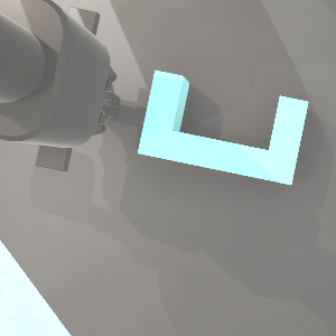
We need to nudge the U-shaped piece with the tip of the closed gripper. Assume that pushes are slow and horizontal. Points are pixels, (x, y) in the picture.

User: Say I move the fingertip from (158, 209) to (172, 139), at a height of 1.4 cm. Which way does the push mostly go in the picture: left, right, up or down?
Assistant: up

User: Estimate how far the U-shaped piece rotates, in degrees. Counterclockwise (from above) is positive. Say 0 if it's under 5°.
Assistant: -21
